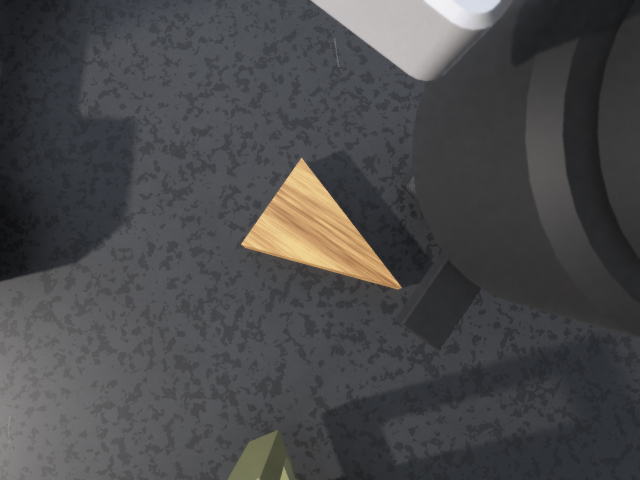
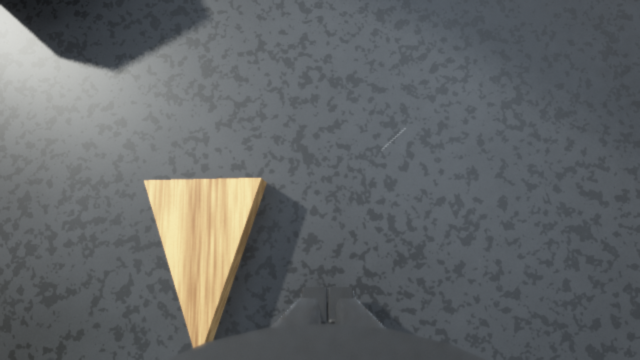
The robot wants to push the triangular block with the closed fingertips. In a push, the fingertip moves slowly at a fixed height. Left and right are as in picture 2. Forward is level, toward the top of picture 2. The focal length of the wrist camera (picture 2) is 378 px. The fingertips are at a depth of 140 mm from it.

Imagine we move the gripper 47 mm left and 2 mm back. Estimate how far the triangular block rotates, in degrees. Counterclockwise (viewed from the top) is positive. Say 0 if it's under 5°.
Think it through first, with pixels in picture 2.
The push goes from (327, 296) to (200, 300).
In picture 2, it goes mostly left.
The center of mass is at (206, 237).
The push's line passes below the center of mass.
Pushing left, below the center of mass, turns it clockwise.
Answer: -30
